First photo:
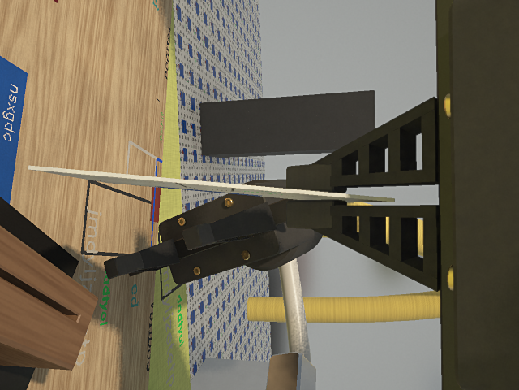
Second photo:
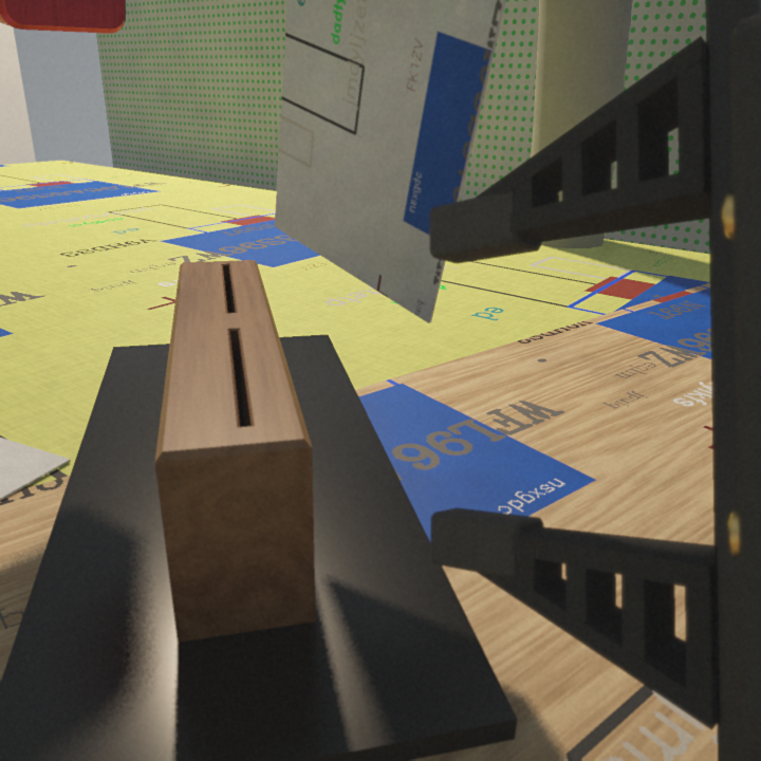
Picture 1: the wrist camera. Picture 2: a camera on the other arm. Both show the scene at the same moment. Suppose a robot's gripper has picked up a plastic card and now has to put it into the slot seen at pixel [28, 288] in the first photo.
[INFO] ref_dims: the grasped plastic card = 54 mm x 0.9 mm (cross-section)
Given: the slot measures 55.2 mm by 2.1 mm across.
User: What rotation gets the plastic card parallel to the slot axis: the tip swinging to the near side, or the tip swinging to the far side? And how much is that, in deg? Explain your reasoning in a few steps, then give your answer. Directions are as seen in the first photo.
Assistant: If it were straight, the plastic card would be seen about 53° from end-on
It's seen about 68° from end-on
Its tail end leans 68 - 53 = 15° to the far side, so its tip points to the near side
Answer: 15 deg to the far side
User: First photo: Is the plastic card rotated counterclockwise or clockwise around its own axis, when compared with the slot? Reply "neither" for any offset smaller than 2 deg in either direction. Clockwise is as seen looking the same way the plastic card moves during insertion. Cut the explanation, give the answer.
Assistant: counterclockwise
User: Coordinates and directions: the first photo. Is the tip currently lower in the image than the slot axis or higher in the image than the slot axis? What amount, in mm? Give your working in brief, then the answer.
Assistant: Tip at x=76, y=176, slot at x=28, y=288
Gap along the axis ≈ 16.1 mm
Pushed straight in, it lands at x=29, y=178
Its miss has a component of 110.7 px toward the top of the picture
Scale that way ≈ 3.32 px/mm
Offset = 110.7 / 3.32 = 33.3 mm
Answer: 33.3 mm higher
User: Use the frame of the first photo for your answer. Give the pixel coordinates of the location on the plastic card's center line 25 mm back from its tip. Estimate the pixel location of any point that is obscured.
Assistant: x=161, y=183
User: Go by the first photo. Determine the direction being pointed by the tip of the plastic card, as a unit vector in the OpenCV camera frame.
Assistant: [-0.99, -0.09, -0.08]
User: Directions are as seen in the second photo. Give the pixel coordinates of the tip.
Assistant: x=346, y=271
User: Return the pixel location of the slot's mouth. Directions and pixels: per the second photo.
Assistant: x=238, y=369
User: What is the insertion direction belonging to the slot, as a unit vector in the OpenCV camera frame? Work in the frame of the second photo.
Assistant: [-0.02, 0.92, 0.40]
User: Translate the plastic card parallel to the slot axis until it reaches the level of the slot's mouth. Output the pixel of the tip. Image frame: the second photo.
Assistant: x=346, y=333
